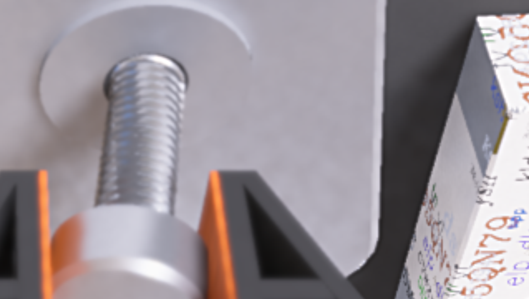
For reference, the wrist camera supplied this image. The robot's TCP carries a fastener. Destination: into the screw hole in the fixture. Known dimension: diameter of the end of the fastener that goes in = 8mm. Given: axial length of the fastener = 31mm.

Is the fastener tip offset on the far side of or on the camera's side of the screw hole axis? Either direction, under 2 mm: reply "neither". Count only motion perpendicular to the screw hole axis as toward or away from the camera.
neither
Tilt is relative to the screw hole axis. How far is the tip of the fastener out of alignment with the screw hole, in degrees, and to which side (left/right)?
9 degrees, right
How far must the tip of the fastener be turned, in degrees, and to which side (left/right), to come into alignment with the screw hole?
9 degrees, left
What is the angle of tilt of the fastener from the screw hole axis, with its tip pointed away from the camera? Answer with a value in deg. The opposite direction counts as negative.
+2
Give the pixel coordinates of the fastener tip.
[147, 80]
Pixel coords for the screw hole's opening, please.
[145, 84]
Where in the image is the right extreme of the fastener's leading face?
[184, 79]
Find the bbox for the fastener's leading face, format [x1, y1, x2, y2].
[111, 53, 184, 105]
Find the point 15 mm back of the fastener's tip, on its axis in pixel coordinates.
[136, 186]
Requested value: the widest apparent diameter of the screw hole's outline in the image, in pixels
86
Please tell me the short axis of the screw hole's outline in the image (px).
60
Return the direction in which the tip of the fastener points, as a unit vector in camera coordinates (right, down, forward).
[0.16, -0.76, 0.62]
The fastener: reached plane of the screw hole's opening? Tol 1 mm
Yes
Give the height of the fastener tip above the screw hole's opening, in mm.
1
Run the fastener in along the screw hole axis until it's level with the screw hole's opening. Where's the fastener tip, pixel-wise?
[147, 75]
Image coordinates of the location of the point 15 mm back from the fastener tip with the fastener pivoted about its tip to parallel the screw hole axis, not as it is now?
[160, 188]
